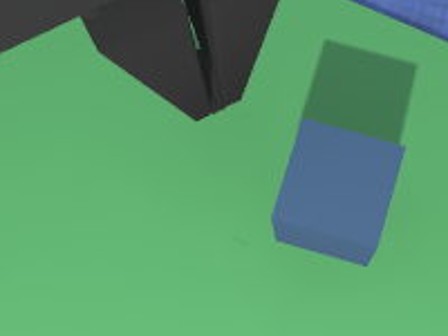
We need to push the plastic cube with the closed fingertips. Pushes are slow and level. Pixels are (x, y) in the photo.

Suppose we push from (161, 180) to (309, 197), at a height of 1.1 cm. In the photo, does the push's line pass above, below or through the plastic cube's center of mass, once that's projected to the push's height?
Through it

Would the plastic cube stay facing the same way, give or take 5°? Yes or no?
Yes
